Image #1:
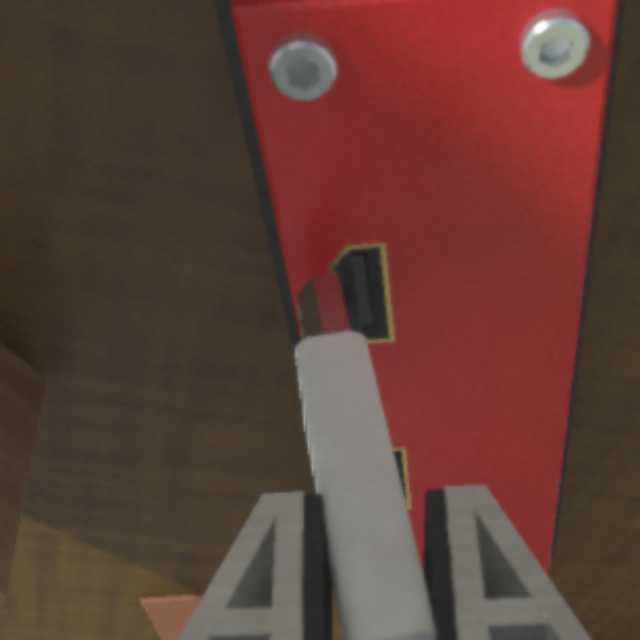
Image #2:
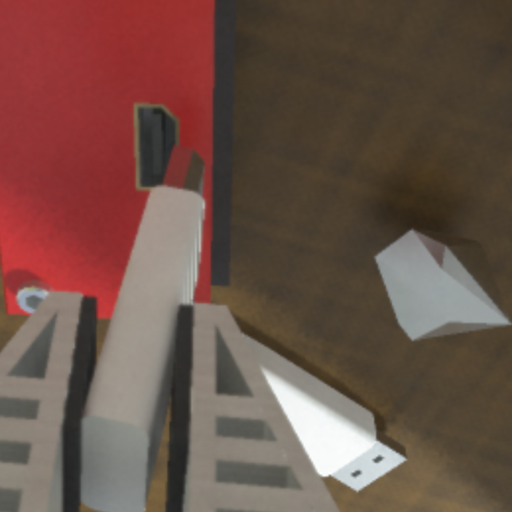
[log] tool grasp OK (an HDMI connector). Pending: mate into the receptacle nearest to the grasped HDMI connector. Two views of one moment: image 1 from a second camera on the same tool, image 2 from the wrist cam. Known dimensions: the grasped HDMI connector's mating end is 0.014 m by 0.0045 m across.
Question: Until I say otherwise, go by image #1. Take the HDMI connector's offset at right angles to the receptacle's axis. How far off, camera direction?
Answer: 1.6 mm too close to the camera.
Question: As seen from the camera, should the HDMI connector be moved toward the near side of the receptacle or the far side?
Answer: far
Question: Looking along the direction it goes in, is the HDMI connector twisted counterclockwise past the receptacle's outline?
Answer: No.
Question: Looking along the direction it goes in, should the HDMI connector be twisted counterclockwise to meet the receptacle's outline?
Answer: Yes.
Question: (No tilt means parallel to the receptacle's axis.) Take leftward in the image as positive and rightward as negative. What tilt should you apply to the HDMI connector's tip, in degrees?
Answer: -9°
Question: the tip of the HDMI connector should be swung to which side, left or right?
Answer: right
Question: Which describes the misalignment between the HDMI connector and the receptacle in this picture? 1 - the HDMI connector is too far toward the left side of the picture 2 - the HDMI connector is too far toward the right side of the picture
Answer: 1
